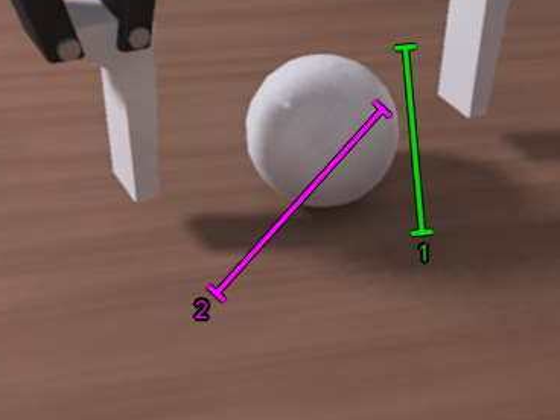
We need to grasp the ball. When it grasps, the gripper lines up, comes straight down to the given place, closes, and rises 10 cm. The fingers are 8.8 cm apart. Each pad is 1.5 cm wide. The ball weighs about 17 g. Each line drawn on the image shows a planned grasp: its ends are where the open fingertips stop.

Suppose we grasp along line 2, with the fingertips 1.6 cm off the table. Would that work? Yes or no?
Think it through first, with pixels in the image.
Open fingertips: (216, 293) and (382, 109)
Way in: clear.
The fingers overlap it by 2.2 cm from their tips.
Width at the pads: 3.7 cm
Once gripped, the pads press on it head-on.
Weight: about 17 g
Center of mass: (322, 130), 0.7 cm horizontally from the middle of where it's gripped
The pads can hold that.
Answer: Yes
